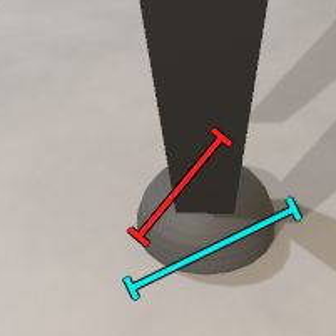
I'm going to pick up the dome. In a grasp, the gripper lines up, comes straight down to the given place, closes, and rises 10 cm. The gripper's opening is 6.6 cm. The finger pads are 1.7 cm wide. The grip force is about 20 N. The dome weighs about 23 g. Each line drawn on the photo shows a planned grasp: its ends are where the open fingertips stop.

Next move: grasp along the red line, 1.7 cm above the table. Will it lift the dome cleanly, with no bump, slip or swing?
No
